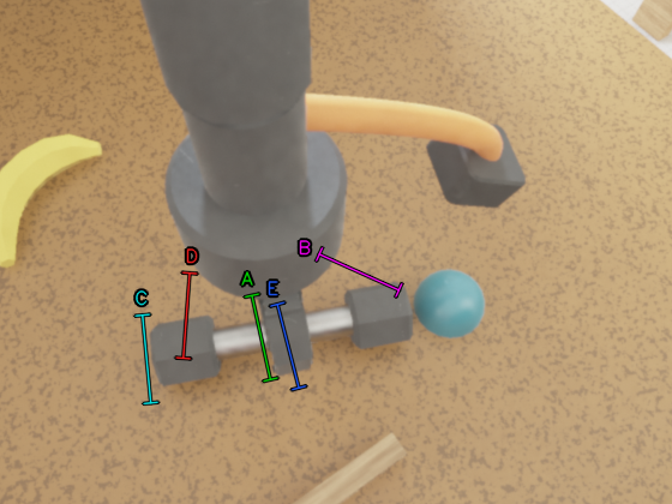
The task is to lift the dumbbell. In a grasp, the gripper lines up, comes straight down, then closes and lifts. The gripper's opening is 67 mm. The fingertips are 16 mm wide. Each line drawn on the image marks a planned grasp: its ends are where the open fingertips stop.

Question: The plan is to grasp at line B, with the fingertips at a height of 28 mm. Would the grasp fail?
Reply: Yes.
